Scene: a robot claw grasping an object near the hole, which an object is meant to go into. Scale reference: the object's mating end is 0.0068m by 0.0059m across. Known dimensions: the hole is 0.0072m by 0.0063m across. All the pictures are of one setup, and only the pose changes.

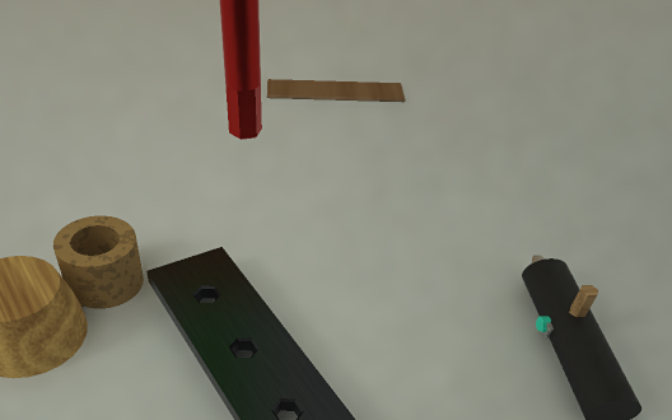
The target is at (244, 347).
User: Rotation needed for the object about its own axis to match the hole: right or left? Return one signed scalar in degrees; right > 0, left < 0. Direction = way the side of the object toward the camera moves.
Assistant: -15

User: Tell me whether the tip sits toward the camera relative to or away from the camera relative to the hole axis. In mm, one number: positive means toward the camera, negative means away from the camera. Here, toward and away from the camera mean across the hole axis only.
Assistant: -0.6

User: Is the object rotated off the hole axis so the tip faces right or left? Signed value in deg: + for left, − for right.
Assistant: -2

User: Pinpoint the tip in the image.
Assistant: (245, 132)

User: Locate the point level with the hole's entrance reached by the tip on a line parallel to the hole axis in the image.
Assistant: (248, 346)

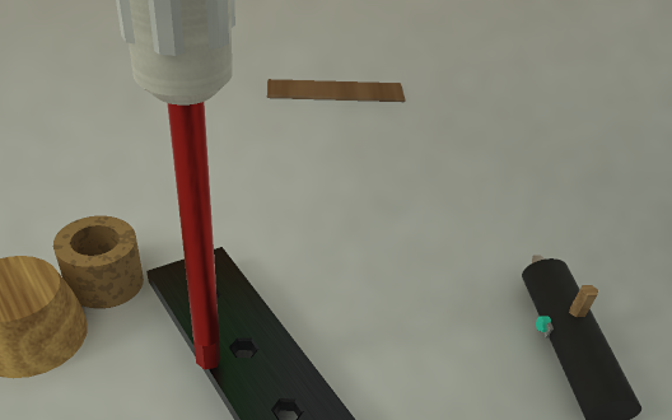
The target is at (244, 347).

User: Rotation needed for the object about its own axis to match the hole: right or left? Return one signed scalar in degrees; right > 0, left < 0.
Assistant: -18

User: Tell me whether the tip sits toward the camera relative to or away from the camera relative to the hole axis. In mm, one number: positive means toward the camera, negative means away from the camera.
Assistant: 5.2

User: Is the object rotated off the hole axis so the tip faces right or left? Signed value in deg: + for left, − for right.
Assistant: 0

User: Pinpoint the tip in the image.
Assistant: (208, 361)

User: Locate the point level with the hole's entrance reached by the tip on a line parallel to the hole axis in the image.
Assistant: (208, 363)

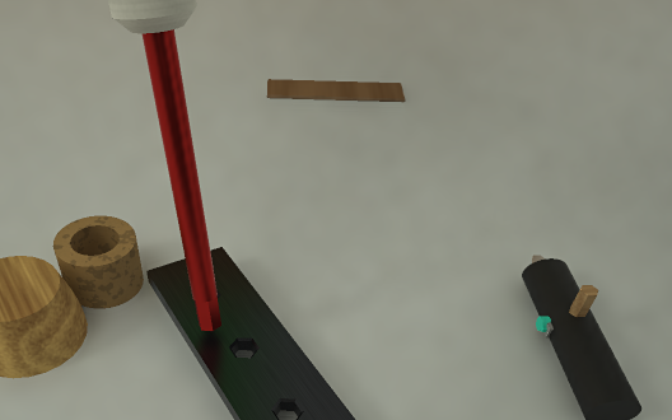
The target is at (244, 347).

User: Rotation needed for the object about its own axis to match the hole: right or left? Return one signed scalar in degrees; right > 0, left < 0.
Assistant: 11

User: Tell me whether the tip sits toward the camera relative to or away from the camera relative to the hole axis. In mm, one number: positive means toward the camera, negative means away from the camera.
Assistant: -6.3

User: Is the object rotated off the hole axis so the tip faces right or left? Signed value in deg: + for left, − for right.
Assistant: -5

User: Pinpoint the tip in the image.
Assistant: (210, 325)

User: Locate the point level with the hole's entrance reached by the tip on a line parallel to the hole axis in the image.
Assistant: (211, 333)

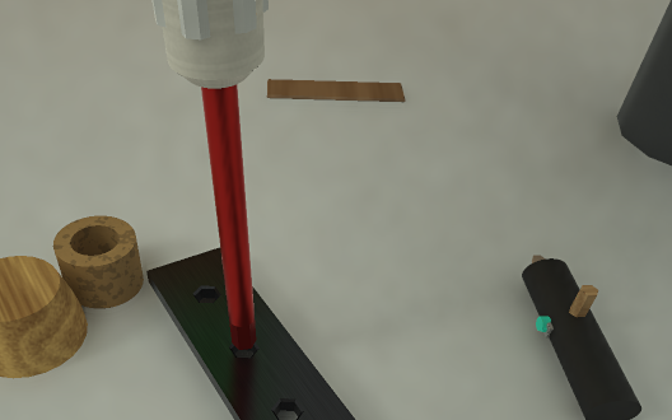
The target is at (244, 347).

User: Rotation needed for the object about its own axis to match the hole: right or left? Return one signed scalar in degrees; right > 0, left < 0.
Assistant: -9

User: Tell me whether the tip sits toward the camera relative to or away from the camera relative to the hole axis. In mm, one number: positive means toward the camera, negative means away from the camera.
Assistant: 0.0

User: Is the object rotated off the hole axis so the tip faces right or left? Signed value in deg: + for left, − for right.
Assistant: -3

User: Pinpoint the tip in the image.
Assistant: (244, 342)

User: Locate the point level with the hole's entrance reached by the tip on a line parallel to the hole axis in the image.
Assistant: (244, 347)

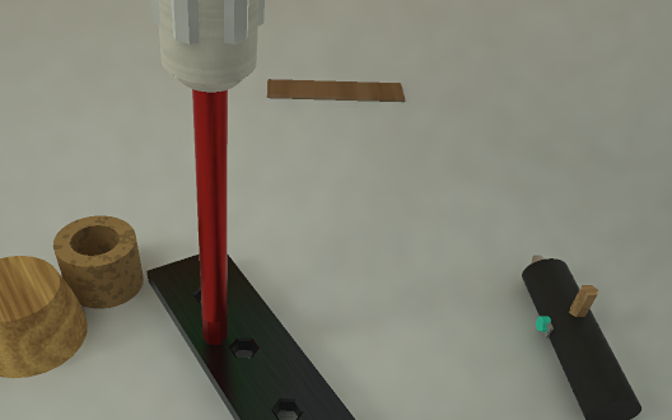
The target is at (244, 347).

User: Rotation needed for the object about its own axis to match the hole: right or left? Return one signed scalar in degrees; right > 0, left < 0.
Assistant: -1

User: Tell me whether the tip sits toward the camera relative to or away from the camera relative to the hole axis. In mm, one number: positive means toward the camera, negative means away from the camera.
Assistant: -4.1

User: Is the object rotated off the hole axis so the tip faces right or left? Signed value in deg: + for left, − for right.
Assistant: 2

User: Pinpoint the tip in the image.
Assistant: (214, 337)

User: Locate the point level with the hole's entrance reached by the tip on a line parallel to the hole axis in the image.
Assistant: (214, 338)

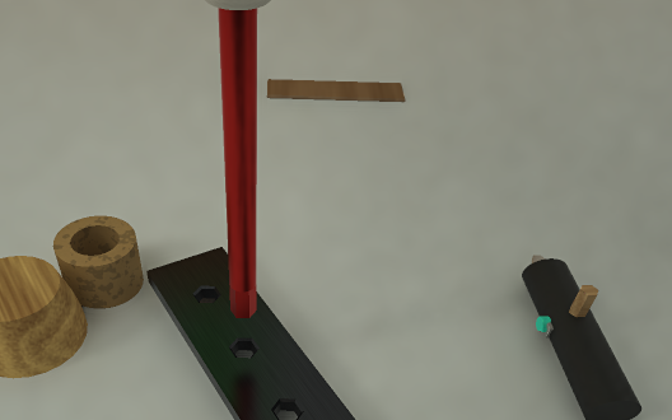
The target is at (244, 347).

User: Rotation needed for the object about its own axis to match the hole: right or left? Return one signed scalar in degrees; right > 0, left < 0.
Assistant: 0

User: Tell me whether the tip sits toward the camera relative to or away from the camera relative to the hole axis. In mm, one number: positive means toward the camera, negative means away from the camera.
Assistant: -0.1

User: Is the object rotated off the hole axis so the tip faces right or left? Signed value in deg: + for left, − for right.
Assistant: 0

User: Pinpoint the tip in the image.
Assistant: (243, 311)

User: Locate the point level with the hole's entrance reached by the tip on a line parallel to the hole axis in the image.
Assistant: (244, 347)

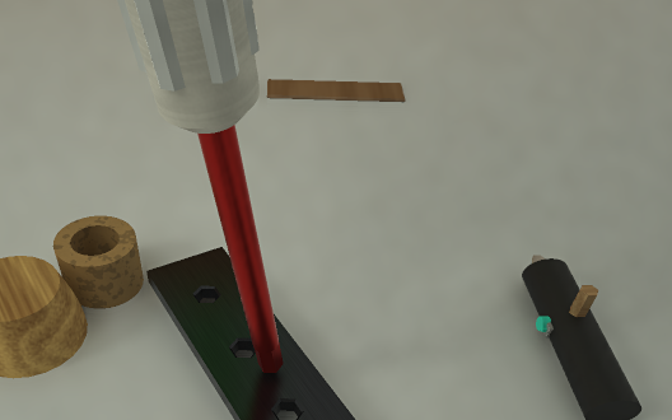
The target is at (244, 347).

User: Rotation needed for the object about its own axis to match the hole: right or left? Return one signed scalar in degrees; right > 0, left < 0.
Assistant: 3

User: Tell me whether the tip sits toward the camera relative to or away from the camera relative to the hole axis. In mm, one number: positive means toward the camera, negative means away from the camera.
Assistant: 8.1

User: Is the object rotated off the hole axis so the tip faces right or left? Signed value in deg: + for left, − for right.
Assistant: -9

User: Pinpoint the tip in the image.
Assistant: (271, 364)

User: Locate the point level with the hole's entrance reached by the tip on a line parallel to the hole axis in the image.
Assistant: (270, 369)
